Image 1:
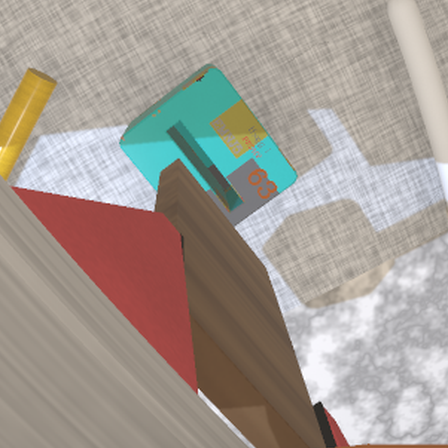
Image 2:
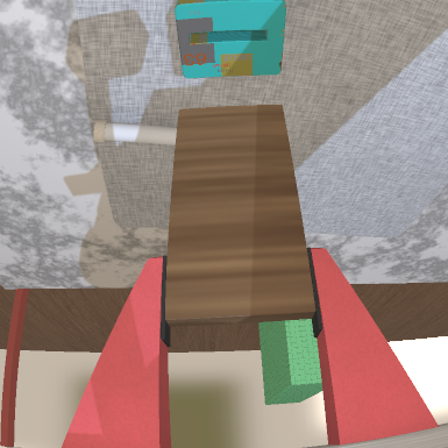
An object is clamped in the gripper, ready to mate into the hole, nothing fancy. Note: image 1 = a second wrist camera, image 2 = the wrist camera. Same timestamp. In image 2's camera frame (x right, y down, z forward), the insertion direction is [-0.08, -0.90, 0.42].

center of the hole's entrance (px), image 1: (205, 167)
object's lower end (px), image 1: (215, 221)
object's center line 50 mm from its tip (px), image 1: (228, 299)
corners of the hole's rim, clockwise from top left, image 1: (166, 131), (180, 120), (243, 202), (230, 212)
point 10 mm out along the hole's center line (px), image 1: (206, 173)
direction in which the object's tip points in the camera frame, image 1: [0.00, -0.31, 0.95]
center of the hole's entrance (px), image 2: (228, 36)
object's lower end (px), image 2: (230, 111)
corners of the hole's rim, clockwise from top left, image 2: (188, 33), (267, 30), (267, 40), (190, 44)
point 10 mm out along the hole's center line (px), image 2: (228, 44)
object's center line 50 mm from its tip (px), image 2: (234, 210)
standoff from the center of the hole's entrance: 67 mm
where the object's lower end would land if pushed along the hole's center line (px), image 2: (228, 36)
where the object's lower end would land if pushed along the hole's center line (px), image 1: (205, 167)
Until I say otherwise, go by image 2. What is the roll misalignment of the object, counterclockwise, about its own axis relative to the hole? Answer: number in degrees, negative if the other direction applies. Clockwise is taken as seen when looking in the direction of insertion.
0
